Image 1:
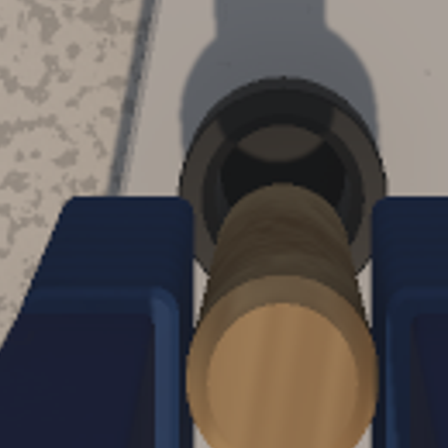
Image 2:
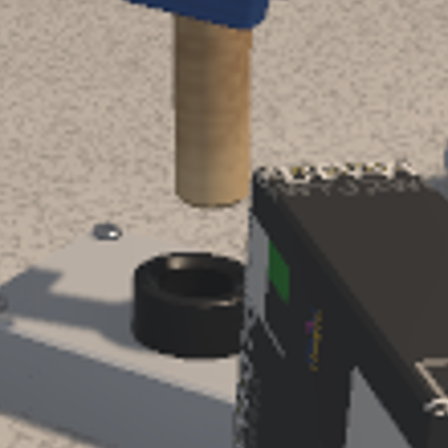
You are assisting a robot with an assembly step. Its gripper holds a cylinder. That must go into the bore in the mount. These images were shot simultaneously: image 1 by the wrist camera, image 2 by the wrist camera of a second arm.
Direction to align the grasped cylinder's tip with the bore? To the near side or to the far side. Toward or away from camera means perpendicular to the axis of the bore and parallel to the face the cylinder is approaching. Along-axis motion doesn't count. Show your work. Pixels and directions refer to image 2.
Tip at (211, 199), bore at (196, 276)
Gap along the axis ≈ 16.2 mm
Pushed straight in, it lands at (207, 278)
Its miss has a component of 1.3 px to the near side
Scale that way ≈ 2.22 px/mm
Offset = 1.3 / 2.22 = 0.6 mm
Final answer: Far side
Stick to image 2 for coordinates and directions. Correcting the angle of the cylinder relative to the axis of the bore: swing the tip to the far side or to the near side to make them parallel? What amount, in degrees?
Far side, 1 degree
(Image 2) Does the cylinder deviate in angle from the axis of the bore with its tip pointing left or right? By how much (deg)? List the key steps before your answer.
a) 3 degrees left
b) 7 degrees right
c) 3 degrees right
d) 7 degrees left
Tip at (211, 199)
30 mm back along its center line: (212, 41)
If it were straight, that would be at (220, 41)
The difference has a component of 8.5 px left
At about 5.77 px/mm, that's 8.5 / 5.77 = 1.5 mm
Its tail end leans asin(1.5 / 30) = 3° that way, so its tip points right
Final answer: c
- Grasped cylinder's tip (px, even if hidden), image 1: (282, 251)
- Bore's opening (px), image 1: (282, 198)
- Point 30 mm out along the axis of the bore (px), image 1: (282, 263)
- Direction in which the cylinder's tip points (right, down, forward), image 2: [0.07, 0.92, 0.38]
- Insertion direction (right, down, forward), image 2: [0.03, 0.91, 0.40]
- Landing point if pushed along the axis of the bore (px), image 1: (282, 217)
